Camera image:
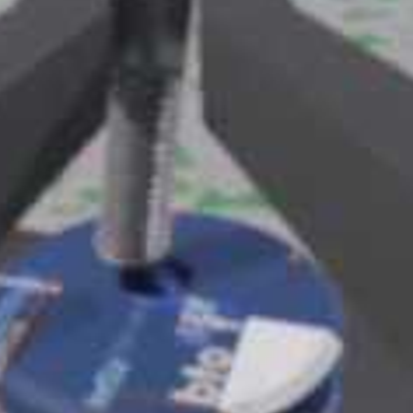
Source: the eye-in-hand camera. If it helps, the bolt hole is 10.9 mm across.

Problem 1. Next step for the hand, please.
Tilt the grasped screw's tail end 6 degrees left, pivoting on its tip. Move the grasped screw 3 mm right and 1 mm away from the camera. Then slide it straight in.
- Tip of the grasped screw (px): (130,248)
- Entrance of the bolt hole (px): (154,275)
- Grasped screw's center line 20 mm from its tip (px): (144,116)
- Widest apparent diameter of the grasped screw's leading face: 69 px
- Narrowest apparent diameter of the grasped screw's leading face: 38 px
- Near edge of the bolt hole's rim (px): (154,298)
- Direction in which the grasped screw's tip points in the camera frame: [-0.10, 0.96, 0.27]
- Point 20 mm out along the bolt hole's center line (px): (153,145)
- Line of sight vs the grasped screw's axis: 58 degrees
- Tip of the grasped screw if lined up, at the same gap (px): (154,242)
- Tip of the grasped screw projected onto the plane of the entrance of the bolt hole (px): (131,281)
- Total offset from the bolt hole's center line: 4 mm
